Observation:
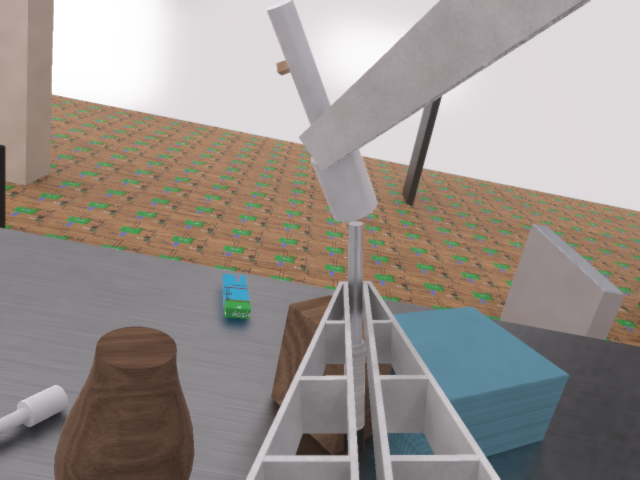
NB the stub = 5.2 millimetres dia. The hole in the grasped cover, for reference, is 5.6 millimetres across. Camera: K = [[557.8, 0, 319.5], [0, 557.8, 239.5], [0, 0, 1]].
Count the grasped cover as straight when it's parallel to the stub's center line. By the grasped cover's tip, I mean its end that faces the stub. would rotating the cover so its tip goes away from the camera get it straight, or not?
no
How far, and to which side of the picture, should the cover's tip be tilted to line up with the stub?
18° to the left
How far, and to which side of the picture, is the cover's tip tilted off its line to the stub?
18° to the right
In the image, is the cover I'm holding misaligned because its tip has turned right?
Yes
